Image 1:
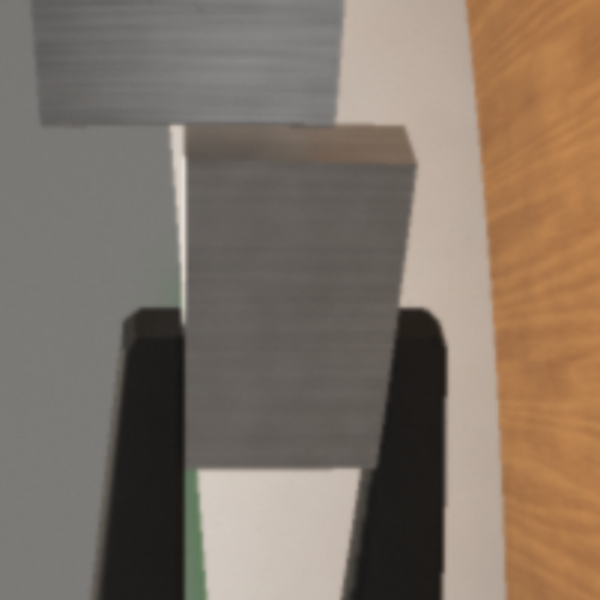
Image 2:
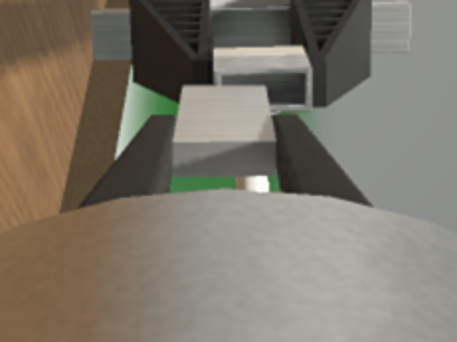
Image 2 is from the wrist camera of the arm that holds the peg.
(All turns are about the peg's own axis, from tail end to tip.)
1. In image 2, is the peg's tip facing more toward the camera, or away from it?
Away
